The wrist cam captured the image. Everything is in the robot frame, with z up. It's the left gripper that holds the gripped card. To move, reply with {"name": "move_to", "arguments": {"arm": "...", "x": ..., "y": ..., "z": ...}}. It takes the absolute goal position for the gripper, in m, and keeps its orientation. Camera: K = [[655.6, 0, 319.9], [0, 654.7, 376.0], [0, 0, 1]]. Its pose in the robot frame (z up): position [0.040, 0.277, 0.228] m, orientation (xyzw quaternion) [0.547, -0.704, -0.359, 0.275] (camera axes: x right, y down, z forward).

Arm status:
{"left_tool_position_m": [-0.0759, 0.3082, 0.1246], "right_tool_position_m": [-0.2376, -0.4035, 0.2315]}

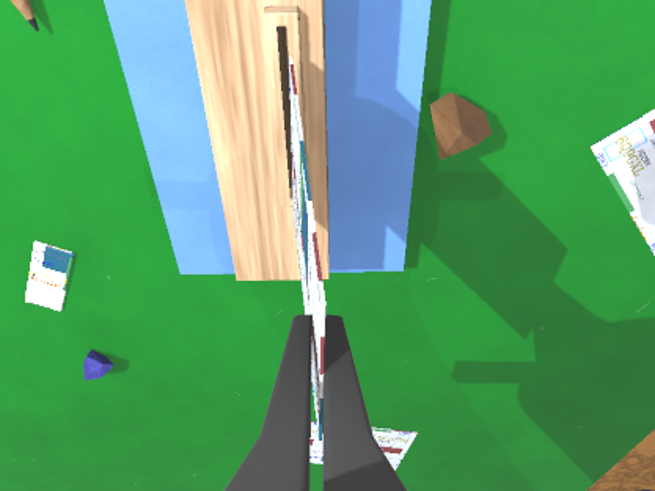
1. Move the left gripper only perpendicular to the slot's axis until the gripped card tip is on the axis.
{"name": "move_to", "arguments": {"arm": "left", "x": -0.0706, "y": 0.3080, "z": 0.1246}}

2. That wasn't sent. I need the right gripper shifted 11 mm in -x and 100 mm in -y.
{"name": "move_to", "arguments": {"arm": "right", "x": -0.2486, "y": -0.5035, "z": 0.2315}}
